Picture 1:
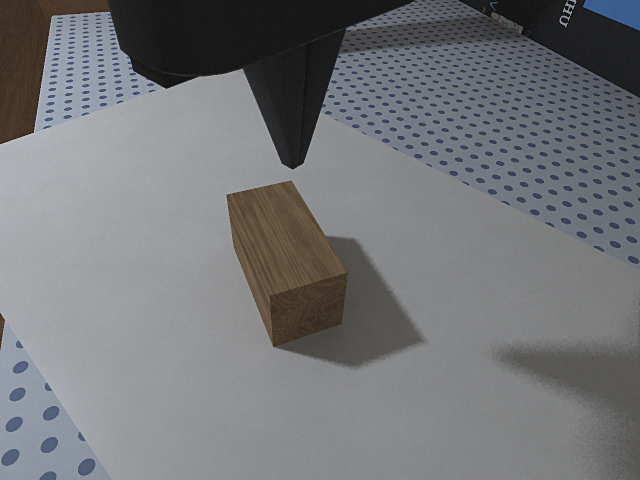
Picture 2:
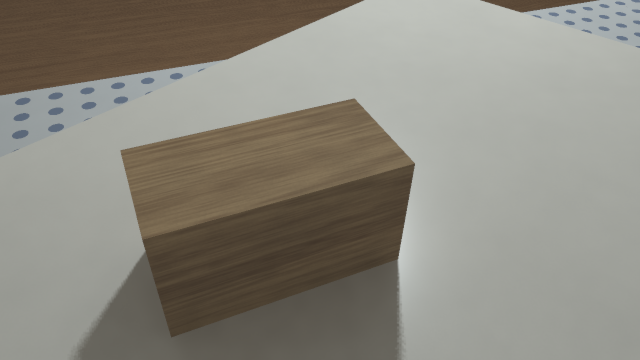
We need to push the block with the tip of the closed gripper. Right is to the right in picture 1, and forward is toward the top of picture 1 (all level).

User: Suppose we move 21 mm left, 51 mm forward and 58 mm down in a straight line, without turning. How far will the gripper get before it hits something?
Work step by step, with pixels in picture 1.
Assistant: Path of the gripper's tip: [292, 164] to [265, 191]
Height above the table: 124 mm to 66 mm
Nothing is in the way.
Answer: All the way
